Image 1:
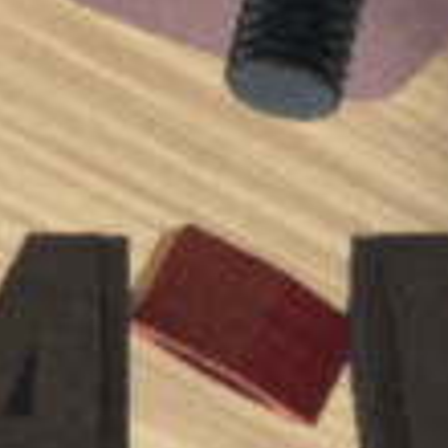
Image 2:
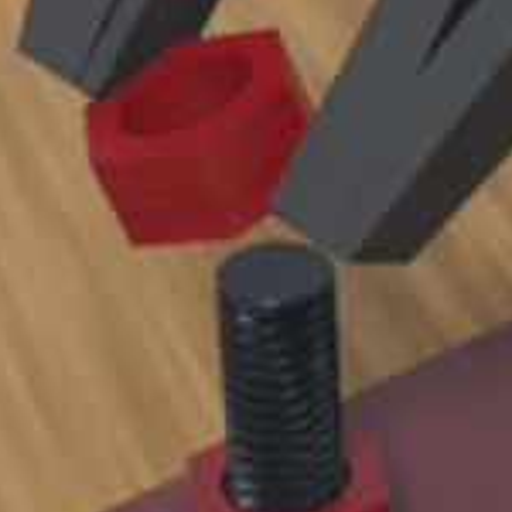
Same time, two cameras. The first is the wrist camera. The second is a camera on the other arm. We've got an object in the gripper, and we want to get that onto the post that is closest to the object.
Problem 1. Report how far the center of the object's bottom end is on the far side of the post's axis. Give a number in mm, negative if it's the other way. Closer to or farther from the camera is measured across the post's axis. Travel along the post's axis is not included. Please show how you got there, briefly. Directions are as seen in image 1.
Image 1: leading end at (263, 274), post at (281, 94)
Image 2: leading end at (228, 182), post at (275, 270)
Let g be the gap along the axis, d the offset away from image 1's camera, and s the offset to the right in image 1
s ≈ 1.2 mm
In image 1 it looks 8.3 mm out along the axis: 0.91 g + 0.42 d = 8.3
In image 2 it looks 4.2 mm out along the axis: 0.85 g - 0.38 d - 0.36 s = 4.2
Solving: g = 7.3 mm, d = 4.0 mm
So: 4.0

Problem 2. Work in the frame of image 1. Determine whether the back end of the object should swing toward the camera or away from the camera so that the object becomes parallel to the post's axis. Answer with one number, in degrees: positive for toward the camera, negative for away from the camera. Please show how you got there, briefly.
If it were straight, the object would be seen about 69° from end-on
It's seen about 83° from end-on
Its back end leans 83 - 69 = 14° away from the camera, so its leading end points toward the camera
So: 14

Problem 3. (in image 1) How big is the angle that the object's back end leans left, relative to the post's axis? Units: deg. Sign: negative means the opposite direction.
14

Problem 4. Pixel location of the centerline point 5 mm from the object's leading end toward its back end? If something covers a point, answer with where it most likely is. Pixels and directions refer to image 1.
(213, 371)

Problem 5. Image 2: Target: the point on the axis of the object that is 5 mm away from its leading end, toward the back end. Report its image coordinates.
(185, 95)

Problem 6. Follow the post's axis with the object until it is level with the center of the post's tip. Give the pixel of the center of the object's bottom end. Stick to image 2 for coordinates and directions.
(236, 315)

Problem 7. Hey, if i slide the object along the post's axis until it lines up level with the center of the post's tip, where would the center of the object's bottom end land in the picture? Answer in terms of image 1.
(297, 135)

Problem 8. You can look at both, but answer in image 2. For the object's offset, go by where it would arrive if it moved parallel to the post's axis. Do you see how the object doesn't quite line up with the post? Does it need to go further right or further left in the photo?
It needs to go further right.
